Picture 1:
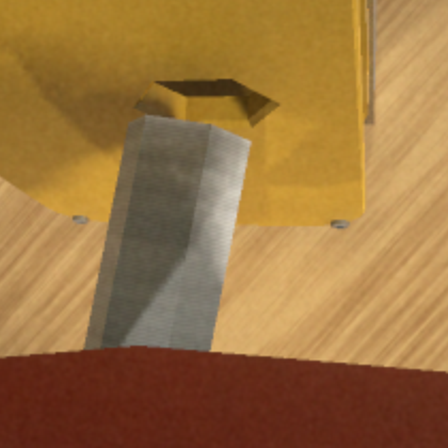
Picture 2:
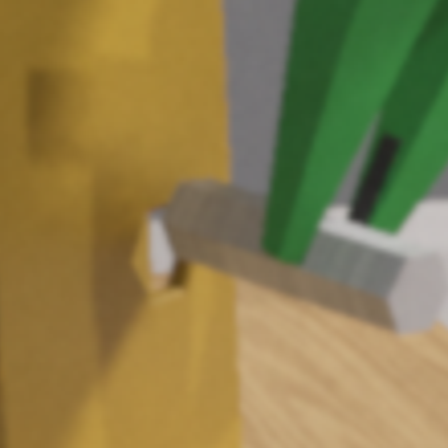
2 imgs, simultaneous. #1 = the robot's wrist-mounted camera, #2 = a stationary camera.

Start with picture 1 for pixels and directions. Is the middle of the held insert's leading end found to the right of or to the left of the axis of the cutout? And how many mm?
Left, 2 mm
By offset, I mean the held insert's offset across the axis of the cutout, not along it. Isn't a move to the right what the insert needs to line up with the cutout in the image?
Yes
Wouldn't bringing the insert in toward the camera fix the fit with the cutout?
No
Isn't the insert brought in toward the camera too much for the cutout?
Yes
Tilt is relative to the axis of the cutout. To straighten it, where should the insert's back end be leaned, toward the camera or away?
It should be leaned toward the camera.
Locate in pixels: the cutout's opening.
(204, 106)
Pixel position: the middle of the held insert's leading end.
(188, 131)
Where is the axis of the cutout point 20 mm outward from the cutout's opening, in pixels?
(195, 240)
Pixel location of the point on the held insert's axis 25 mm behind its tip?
(152, 313)
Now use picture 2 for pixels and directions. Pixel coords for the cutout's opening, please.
(167, 252)
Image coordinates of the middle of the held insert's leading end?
(191, 216)
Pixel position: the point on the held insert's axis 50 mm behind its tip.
(378, 279)
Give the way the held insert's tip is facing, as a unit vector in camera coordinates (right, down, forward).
[-0.72, -0.26, 0.64]
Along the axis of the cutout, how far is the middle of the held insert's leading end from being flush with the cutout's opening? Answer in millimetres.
7 mm
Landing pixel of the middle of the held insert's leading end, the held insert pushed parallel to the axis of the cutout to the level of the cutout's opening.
(164, 213)
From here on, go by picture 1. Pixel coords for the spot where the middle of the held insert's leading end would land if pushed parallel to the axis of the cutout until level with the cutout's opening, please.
(192, 85)
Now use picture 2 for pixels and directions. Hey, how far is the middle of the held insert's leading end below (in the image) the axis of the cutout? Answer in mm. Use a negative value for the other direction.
-7
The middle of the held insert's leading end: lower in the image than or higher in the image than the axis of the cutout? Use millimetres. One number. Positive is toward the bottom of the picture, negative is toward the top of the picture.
-7
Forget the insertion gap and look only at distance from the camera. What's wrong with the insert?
Too close to the camera.
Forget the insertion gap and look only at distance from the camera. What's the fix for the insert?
Move it away from the camera.
